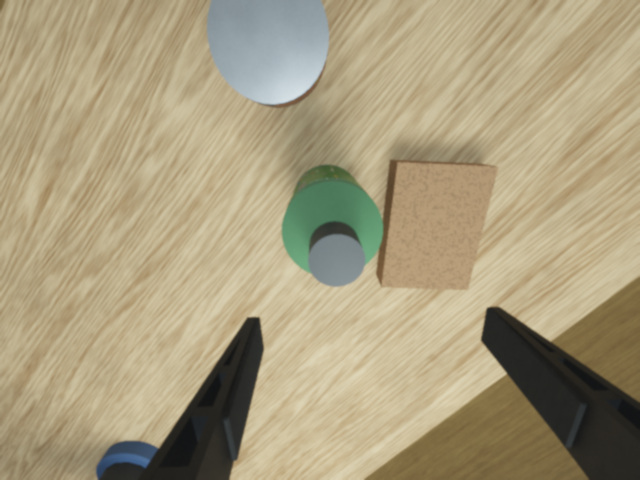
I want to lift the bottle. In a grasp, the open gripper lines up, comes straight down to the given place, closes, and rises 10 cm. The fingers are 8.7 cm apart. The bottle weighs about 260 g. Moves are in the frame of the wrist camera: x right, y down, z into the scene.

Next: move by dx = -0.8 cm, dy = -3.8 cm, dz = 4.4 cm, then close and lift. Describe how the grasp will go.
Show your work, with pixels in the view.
Open fingertips: [264, 237] and [422, 231]
Their height above the table: 12.4 cm
Way in: clear.
The fingers overlap it by 2.1 cm from their tips.
Width at the pads: 2.7 cm
Once gripped, the pads press on it head-on.
Weight: about 260 g
Center of mass: [329, 215], 0.8 cm horizontally from the middle of where it's gripped
The pads can hold that.
Answer: It's held firmly, and lifts cleanly.
